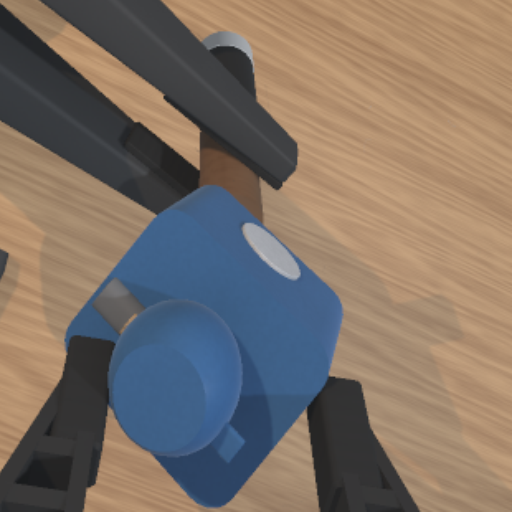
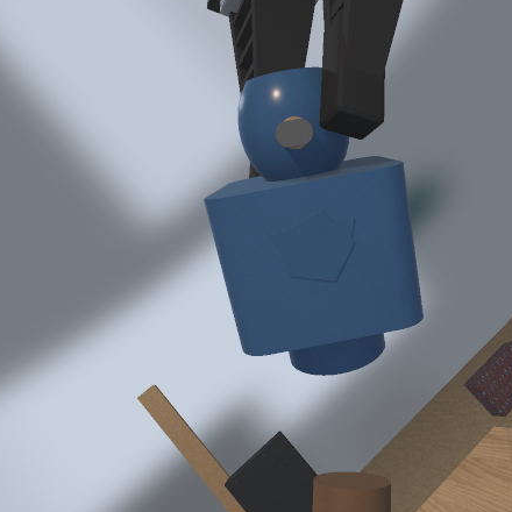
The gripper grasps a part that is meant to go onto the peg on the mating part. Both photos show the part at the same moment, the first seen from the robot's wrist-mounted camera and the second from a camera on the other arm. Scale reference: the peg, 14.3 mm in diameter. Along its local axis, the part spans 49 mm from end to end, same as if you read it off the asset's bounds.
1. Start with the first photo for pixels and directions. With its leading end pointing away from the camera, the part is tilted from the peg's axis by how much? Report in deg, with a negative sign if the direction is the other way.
+28
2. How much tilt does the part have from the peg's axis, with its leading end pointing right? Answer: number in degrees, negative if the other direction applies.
+13
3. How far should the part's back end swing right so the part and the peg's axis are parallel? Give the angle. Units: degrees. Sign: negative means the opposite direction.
+13
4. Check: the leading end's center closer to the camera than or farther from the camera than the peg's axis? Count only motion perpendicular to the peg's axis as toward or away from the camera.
closer
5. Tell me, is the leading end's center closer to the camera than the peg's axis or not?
yes
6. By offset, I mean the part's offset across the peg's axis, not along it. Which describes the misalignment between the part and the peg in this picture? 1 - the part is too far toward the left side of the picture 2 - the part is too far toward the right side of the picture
2
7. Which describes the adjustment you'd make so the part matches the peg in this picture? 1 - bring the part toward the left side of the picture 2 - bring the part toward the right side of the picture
1
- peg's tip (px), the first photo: (231, 221)
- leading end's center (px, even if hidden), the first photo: (238, 288)
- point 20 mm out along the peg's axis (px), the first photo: (234, 291)
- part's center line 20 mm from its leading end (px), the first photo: (213, 322)
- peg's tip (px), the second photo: (352, 479)
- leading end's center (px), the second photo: (338, 351)
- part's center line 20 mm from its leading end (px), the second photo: (318, 251)
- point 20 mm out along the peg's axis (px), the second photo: (355, 369)
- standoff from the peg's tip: 23.3 mm
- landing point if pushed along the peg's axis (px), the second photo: (333, 481)
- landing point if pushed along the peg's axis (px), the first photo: (234, 206)
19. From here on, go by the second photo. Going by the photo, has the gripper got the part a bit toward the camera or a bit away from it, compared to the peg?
A bit toward the camera, 1.9 mm.
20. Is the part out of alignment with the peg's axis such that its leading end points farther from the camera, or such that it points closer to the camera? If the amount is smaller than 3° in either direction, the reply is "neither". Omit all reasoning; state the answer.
farther
